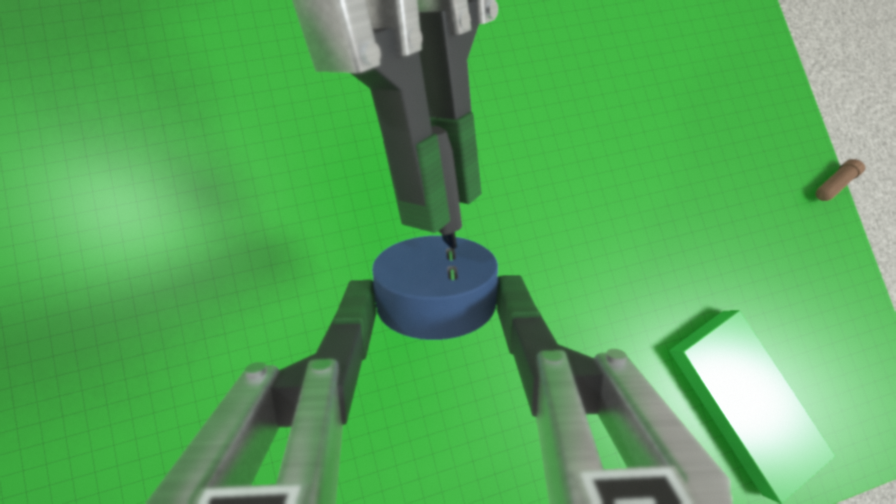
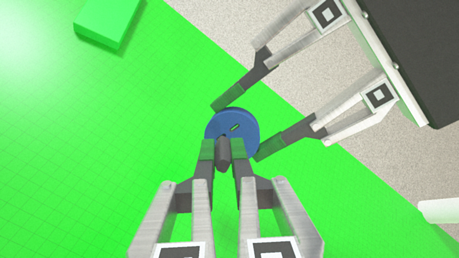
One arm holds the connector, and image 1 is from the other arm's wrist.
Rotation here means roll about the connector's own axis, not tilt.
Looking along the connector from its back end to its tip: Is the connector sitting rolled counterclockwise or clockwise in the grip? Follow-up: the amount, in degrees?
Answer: 28 degrees clockwise

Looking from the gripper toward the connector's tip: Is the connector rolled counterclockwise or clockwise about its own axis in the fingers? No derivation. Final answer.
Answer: clockwise
